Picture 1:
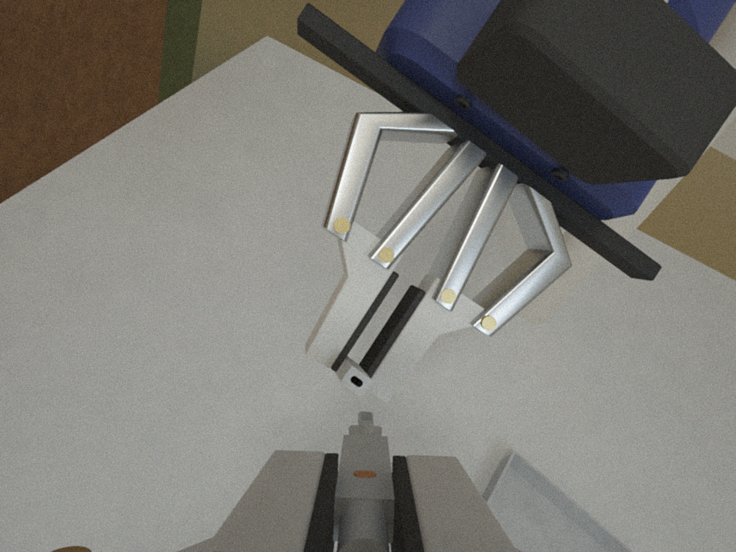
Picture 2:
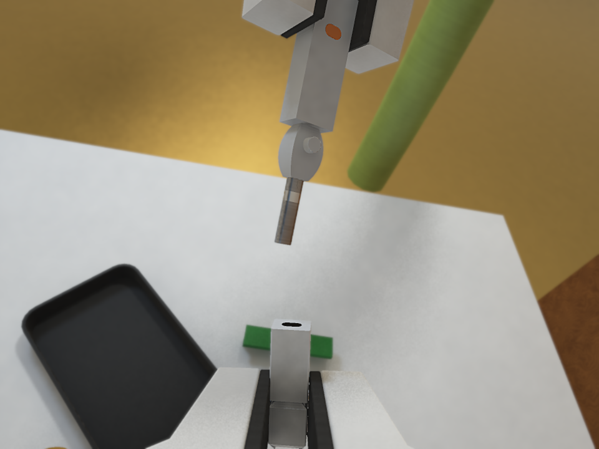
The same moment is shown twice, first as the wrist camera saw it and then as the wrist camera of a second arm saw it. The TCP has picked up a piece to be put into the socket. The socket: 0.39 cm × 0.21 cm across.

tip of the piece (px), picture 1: x=365, y=415
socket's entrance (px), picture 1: x=356, y=381
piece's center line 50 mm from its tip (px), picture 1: x=363, y=522
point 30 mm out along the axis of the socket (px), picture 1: x=380, y=414
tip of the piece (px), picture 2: x=282, y=243
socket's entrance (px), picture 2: x=291, y=324
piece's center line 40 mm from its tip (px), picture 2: x=322, y=44
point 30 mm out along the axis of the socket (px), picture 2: x=296, y=165
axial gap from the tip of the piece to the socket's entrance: 14.8 mm
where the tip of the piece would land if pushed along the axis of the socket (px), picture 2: x=280, y=317
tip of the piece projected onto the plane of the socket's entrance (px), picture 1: x=355, y=398
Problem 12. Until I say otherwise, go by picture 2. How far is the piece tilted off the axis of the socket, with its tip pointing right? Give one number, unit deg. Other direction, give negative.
-9.4
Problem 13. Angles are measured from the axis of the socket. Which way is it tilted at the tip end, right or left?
left
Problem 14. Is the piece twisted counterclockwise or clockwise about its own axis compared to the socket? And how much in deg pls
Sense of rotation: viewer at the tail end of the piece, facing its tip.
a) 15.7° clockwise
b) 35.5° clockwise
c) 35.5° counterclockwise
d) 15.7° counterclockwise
c
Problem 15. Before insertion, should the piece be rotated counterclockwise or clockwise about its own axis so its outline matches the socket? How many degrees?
clockwise, 35.5°
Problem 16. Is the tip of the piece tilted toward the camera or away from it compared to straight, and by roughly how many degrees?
Toward the camera, 5.9°
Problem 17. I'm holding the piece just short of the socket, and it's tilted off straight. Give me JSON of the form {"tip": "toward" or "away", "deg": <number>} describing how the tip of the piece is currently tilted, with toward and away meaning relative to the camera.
{"tip": "toward", "deg": 5.9}
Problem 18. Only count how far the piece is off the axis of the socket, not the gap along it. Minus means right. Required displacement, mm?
-2.2 mm
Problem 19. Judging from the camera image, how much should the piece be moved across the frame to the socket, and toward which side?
2.2 mm toward the right
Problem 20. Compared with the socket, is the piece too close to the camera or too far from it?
Too far
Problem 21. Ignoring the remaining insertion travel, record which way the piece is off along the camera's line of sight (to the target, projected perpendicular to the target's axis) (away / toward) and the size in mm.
Away, 4.2 mm
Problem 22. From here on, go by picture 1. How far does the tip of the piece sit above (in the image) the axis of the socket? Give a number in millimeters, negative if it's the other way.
-4.7
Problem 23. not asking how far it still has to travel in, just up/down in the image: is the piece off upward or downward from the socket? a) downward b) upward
a
